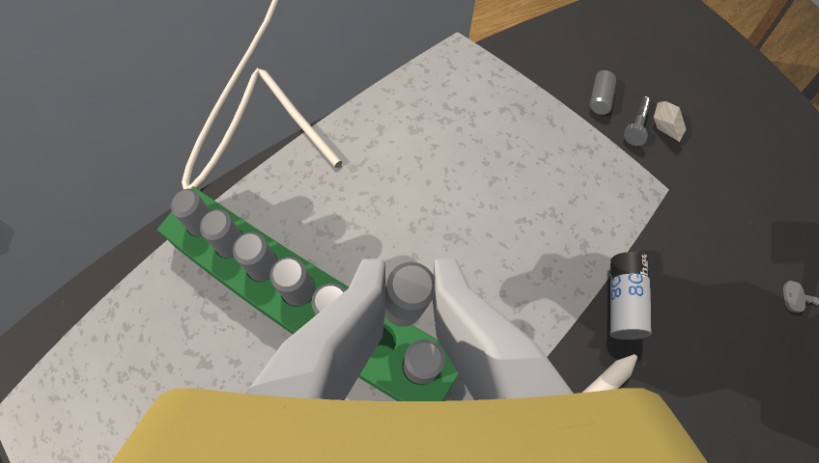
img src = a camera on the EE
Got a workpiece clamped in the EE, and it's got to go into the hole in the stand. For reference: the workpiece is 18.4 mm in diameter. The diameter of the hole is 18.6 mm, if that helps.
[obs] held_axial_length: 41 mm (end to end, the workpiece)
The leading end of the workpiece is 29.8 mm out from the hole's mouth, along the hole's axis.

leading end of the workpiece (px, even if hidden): (402, 307)
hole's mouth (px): (378, 340)
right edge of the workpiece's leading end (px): (418, 307)
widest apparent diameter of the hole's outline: 36 px
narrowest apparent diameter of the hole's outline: 35 px
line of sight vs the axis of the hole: 11°
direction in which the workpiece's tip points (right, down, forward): [-0.10, 0.37, 0.92]
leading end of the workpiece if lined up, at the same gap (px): (376, 327)
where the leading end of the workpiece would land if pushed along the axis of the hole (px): (401, 322)

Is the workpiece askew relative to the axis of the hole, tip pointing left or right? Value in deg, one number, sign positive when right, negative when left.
-4

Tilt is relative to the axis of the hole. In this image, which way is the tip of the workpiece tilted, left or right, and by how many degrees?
Left, 4 degrees

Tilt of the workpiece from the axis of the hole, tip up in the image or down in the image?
up

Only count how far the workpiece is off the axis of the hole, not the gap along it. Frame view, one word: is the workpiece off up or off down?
up
